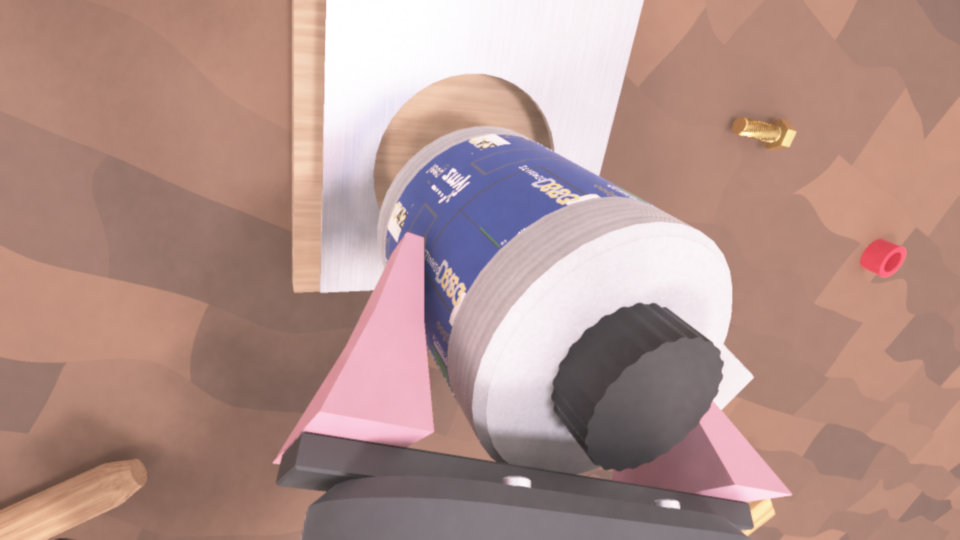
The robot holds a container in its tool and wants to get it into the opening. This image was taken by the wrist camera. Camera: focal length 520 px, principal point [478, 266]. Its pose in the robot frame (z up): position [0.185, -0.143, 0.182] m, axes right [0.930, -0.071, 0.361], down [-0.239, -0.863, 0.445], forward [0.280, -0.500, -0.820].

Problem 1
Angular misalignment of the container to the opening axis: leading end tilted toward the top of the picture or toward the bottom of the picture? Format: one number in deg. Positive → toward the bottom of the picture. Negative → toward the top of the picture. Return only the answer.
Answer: -1
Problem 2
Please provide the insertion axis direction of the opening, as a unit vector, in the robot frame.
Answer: [0.00, 0.00, -1.00]
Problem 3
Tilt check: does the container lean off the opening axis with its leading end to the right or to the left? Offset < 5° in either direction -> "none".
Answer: none
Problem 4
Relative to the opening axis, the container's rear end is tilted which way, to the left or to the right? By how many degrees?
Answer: Right, 2°
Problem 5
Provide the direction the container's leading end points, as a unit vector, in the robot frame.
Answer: [-0.04, 0.02, -1.00]
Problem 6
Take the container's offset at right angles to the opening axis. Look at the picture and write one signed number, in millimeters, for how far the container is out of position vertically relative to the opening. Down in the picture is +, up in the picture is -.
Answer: +12 mm
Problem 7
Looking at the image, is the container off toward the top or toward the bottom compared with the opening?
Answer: It's off toward the bottom of the image.
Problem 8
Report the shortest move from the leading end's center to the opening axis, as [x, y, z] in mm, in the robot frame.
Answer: [5.1, 11.3, 0.0]
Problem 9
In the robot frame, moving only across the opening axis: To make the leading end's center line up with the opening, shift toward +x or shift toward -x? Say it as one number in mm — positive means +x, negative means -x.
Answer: +5
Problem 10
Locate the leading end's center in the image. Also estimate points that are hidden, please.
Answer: [473, 224]
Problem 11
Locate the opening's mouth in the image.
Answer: [469, 174]
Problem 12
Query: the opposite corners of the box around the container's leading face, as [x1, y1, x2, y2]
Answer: [382, 131, 552, 303]
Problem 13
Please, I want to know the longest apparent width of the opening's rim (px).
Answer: 194 px
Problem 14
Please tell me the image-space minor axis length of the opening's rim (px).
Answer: 173 px
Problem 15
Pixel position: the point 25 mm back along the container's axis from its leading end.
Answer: [507, 258]
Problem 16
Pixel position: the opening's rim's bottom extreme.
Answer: [470, 259]
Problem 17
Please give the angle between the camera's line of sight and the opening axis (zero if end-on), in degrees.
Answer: 27°
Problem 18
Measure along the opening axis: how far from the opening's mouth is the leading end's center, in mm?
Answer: 14 mm
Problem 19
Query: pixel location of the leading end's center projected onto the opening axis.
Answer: [485, 188]
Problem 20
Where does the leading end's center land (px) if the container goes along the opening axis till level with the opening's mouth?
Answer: [458, 208]
